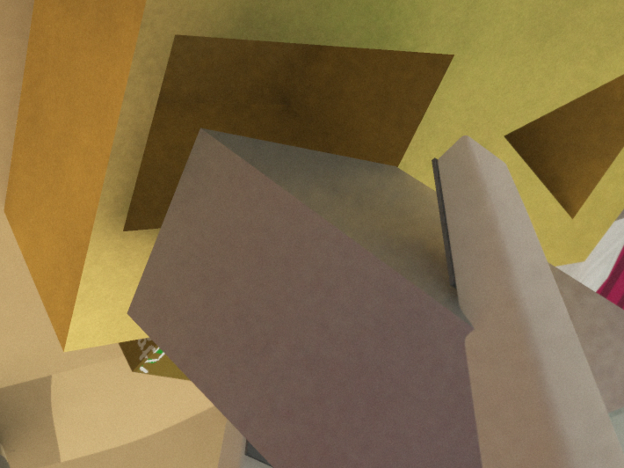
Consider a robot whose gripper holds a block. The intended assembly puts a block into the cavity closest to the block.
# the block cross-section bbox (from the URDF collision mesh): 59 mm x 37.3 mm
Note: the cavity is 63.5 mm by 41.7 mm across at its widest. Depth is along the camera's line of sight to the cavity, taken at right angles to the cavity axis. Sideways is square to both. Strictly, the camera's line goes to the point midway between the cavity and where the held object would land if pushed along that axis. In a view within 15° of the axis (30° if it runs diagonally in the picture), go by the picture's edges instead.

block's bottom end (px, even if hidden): [274, 231]
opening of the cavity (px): [295, 139]
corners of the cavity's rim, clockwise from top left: [175, 34], [454, 54], [376, 209], [122, 231]
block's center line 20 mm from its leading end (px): [340, 282]
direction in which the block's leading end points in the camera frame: [-0.66, -0.51, 0.55]
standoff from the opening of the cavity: 6.9 mm
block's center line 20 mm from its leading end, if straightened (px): [322, 300]
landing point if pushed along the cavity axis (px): [259, 209]
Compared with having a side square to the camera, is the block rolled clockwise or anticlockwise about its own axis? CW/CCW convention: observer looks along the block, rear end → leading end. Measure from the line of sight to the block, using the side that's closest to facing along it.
anticlockwise
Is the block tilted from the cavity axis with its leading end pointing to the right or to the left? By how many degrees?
left, 13°
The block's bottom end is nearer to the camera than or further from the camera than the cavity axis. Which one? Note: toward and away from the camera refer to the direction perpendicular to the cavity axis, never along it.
further
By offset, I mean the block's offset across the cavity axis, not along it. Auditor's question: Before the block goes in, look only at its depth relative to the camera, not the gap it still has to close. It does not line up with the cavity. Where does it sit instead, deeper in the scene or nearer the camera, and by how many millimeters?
Deeper in the scene, 10.8 mm
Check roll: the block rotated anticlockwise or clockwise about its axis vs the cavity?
clockwise
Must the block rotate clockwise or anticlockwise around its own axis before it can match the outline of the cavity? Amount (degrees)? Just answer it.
anticlockwise, 14°
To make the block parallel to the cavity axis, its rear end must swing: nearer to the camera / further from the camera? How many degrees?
further, 1°
